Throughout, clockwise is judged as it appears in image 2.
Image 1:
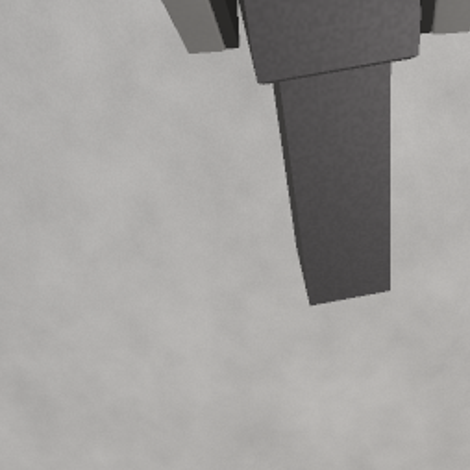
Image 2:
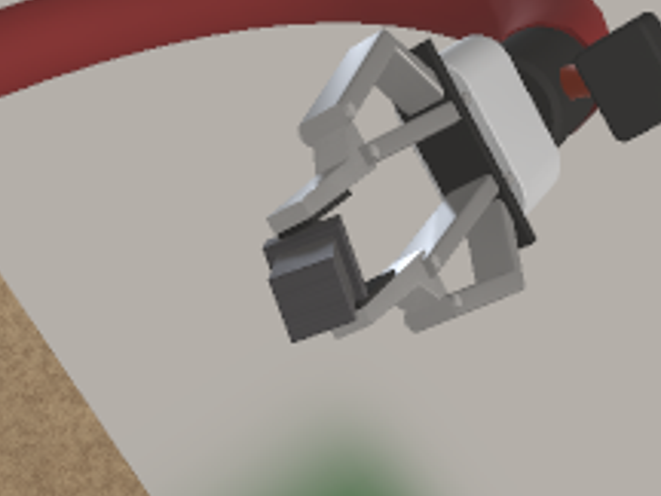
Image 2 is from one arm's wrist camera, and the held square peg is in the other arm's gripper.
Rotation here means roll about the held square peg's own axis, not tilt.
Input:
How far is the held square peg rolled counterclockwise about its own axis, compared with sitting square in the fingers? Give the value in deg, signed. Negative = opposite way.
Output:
-10
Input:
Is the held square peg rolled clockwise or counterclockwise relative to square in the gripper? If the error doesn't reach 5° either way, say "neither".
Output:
Clockwise
